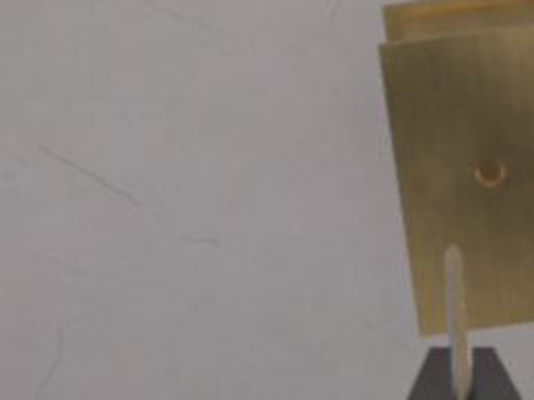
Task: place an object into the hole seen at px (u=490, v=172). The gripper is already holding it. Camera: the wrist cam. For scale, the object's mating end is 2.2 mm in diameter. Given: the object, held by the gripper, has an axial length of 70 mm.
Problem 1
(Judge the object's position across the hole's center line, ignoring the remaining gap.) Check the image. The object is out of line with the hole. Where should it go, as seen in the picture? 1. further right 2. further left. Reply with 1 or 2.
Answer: 1

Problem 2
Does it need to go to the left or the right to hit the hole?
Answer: right

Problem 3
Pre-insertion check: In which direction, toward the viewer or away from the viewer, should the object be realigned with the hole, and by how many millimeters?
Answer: Toward the viewer, 6 mm
